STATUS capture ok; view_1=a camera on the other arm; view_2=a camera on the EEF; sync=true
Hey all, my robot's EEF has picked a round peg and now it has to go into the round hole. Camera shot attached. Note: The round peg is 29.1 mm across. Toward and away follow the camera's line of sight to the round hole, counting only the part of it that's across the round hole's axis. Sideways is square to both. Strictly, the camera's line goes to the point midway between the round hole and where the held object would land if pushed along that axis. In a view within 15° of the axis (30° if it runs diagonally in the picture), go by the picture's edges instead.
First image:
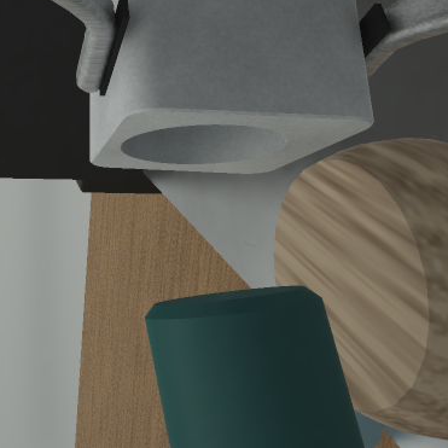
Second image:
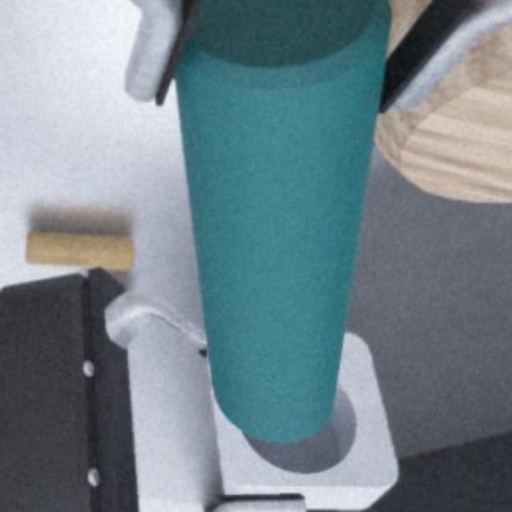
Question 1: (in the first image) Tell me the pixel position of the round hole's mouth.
(200, 146)

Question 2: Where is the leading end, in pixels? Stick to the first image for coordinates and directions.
(226, 295)

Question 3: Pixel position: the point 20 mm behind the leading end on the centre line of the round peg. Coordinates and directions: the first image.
(256, 420)

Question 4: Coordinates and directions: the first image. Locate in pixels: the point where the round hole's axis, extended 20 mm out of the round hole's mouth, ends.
(206, 248)

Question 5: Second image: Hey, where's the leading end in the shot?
(271, 389)

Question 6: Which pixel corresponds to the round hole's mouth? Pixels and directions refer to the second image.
(294, 415)

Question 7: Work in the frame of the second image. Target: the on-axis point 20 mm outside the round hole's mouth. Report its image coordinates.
(299, 398)

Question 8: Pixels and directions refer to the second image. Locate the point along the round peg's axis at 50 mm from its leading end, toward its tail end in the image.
(272, 289)

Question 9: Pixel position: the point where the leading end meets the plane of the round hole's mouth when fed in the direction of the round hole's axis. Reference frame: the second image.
(268, 413)

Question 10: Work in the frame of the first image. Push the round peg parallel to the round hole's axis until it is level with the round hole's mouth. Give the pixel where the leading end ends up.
(215, 137)

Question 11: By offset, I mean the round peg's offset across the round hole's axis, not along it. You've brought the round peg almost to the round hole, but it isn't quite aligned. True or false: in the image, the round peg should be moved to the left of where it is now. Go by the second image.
False

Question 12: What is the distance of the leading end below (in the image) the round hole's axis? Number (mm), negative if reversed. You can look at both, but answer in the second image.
-0.8

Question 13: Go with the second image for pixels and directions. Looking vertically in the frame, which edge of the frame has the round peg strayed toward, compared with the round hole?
The top edge

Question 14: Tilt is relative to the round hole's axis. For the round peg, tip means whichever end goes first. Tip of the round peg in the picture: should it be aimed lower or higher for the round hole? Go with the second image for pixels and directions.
higher

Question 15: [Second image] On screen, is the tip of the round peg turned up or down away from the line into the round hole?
down
